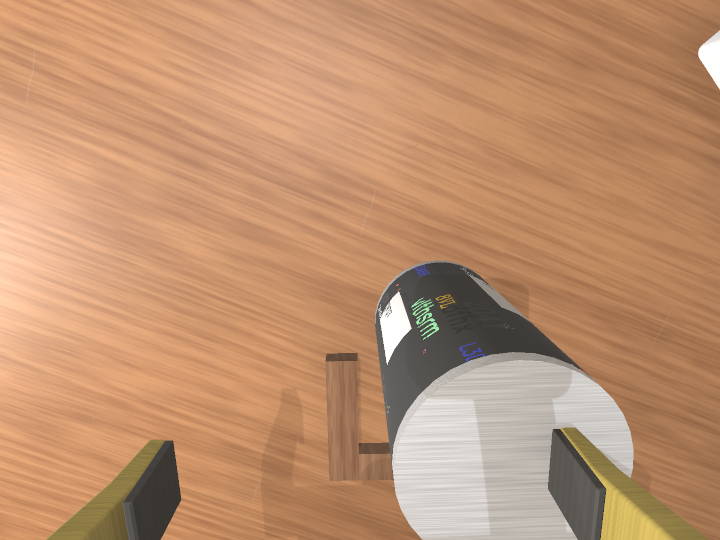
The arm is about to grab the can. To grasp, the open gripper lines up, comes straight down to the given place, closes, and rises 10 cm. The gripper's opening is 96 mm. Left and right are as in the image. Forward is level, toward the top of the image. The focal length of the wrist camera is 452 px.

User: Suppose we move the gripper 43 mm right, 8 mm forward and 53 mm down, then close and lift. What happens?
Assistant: It's held firmly, and lifts cleanly.

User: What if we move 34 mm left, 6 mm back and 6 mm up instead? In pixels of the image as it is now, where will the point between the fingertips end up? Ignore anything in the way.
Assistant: (227, 503)

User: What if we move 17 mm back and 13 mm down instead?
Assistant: (363, 485)
